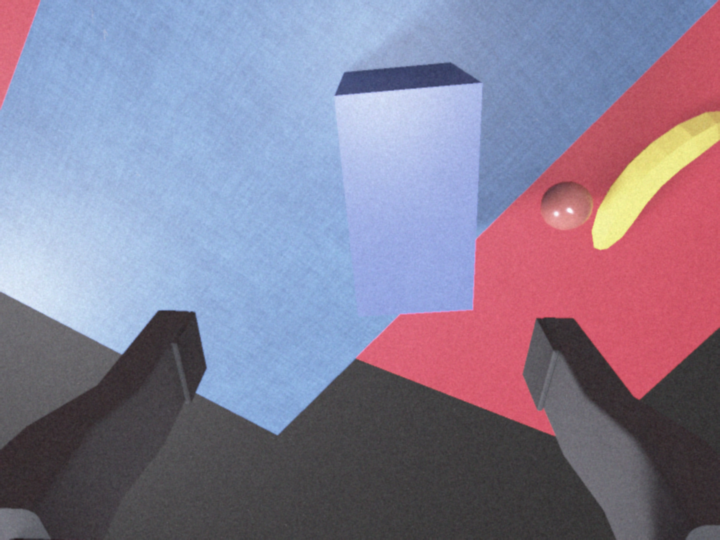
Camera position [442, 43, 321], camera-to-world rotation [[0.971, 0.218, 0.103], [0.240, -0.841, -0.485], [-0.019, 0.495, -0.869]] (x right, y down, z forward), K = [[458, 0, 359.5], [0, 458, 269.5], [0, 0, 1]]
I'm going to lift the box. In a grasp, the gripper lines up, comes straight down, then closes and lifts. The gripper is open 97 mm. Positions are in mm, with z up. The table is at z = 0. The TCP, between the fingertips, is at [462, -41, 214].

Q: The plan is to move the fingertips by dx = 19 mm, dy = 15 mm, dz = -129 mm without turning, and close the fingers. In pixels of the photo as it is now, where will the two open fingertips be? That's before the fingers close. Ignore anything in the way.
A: [316, 172] and [499, 175]

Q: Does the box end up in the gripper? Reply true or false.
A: true
